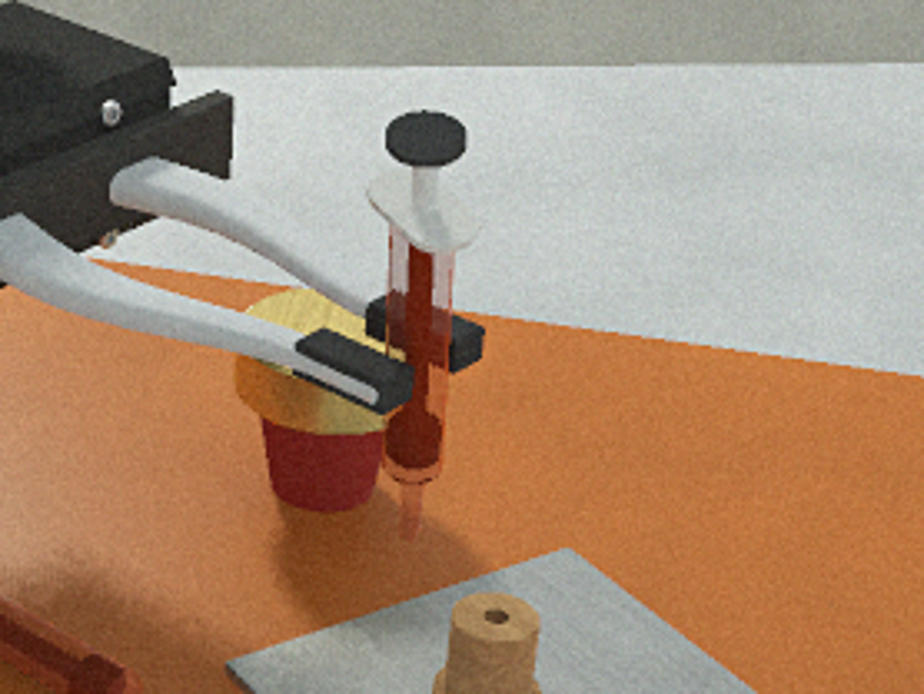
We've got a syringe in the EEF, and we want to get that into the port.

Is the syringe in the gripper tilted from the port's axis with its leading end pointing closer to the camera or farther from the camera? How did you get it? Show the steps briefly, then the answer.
Leading end at (409, 533)
50 mm back along its center line: (417, 342)
If it were straight, that would be at (432, 303)
The difference has a component of 32.9 px closer to the camera
At about 2.64 px/mm, that's 32.9 / 2.64 = 12.5 mm
Its back end leans asin(12.5 / 50) = 14° that way, so its leading end points farther from the camera
Answer: farther
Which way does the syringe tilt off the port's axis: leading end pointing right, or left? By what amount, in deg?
2 degrees right
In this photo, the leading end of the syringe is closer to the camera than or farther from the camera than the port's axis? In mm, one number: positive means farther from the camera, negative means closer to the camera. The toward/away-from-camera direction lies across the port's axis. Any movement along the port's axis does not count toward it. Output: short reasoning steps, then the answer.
Leading end at (409, 533), port at (496, 616)
Gap along the axis ≈ 12.1 mm
Pushed straight in, it lands at (404, 586)
Its miss has a component of 18.9 px farther from the camera
Scale that way ≈ 2.96 px/mm
Offset = 18.9 / 2.96 = 6.4 mm
Answer: 6.4
